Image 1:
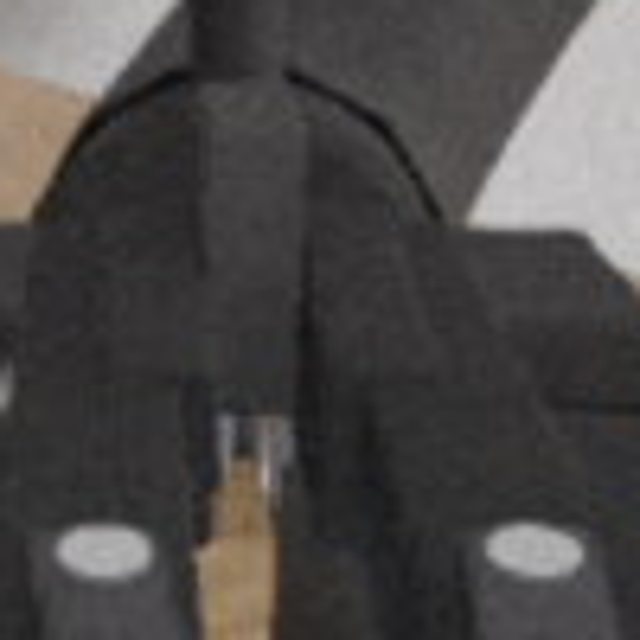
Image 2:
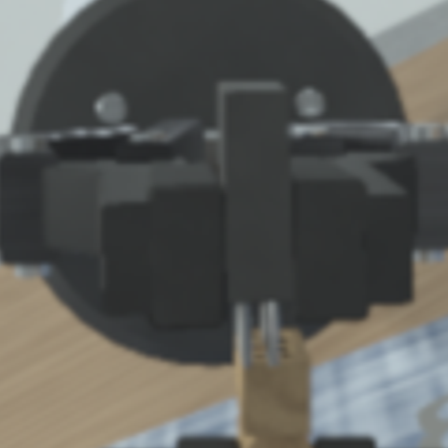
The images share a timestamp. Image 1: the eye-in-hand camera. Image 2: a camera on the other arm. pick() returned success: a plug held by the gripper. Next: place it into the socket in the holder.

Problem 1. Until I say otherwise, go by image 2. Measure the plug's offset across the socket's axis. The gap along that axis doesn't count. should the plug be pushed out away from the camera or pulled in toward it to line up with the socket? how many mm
pushed out away from the camera, 4.9 mm
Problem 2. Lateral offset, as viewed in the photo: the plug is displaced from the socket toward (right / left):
Left
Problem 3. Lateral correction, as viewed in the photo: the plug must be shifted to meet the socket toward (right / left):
Right
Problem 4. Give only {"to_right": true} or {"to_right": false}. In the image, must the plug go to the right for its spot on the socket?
{"to_right": true}
